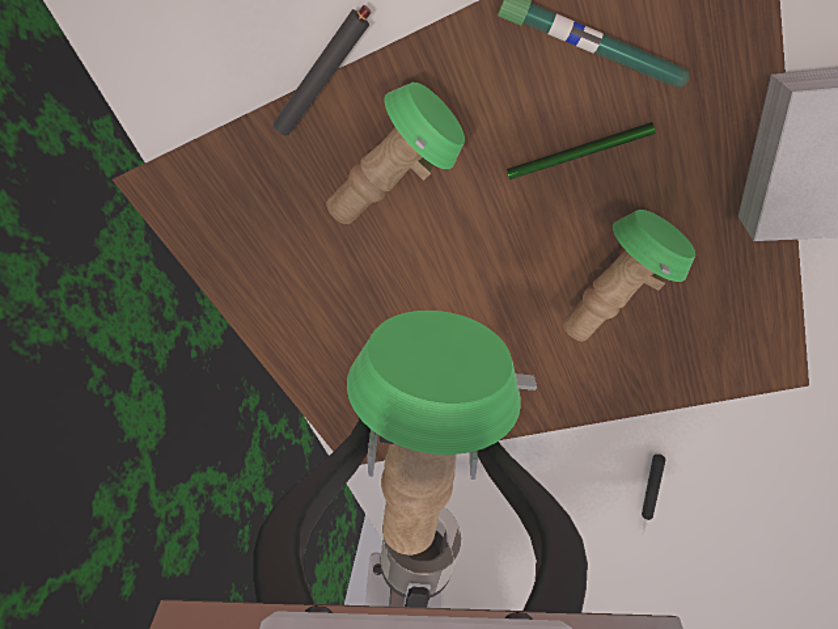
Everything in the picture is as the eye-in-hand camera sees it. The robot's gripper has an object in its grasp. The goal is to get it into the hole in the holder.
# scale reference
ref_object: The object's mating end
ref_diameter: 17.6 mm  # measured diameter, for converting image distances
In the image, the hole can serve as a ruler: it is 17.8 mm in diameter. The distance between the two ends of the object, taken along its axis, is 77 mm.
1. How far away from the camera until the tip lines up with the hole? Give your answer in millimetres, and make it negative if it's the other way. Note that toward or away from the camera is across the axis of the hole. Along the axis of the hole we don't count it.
6.9

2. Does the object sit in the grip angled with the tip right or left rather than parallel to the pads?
left

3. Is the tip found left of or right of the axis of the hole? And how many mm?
left, 5.1 mm

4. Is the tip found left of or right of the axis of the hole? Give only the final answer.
left

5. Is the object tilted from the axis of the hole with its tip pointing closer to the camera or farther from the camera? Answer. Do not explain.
closer
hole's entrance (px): (422, 534)
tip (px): (408, 531)
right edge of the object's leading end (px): (432, 537)
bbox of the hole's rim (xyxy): [398, 511, 447, 559]
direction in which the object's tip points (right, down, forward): [-0.12, 0.81, 0.57]
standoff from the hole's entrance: 13.9 mm
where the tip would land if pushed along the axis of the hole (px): (404, 549)
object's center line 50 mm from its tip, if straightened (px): (424, 446)
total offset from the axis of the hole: 8.5 mm
